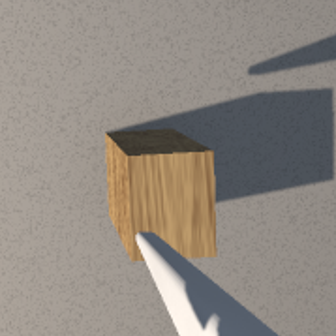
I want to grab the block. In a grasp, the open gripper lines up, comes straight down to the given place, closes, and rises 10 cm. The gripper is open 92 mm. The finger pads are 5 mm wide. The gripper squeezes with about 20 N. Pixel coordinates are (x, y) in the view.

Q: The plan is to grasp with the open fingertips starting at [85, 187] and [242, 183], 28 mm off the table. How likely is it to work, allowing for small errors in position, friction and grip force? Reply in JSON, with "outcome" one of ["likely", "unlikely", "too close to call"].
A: {"outcome": "likely"}
